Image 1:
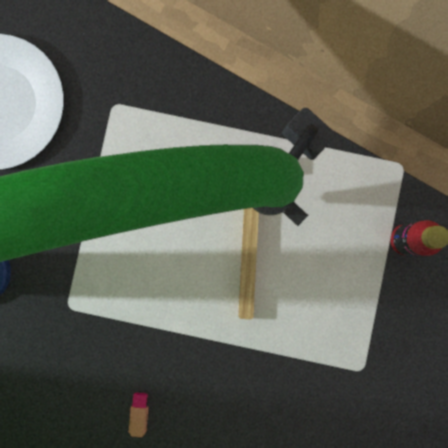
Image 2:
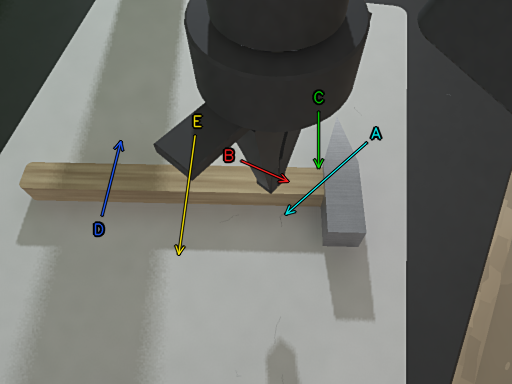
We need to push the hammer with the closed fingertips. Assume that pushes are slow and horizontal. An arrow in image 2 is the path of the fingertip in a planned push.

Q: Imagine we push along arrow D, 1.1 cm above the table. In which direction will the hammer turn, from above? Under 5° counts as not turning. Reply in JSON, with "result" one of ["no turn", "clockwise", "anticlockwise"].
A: {"result": "clockwise"}
